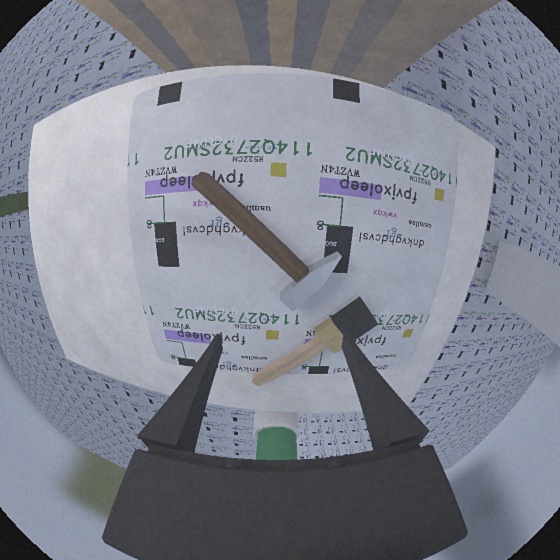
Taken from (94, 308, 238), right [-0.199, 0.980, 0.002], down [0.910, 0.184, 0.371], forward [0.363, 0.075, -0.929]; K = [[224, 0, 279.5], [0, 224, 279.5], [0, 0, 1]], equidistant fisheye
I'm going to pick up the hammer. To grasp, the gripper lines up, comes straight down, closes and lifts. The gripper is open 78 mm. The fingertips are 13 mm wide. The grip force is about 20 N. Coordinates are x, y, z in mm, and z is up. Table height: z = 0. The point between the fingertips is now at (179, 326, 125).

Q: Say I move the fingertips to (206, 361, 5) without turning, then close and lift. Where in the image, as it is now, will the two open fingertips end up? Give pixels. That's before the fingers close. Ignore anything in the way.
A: (272, 301) and (337, 300)

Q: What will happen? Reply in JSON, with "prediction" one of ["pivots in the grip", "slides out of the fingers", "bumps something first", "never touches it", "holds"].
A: {"prediction": "slides out of the fingers"}

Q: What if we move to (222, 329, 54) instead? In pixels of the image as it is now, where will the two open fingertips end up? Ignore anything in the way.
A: (237, 332) and (314, 331)

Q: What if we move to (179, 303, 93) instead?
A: (202, 309) and (303, 309)
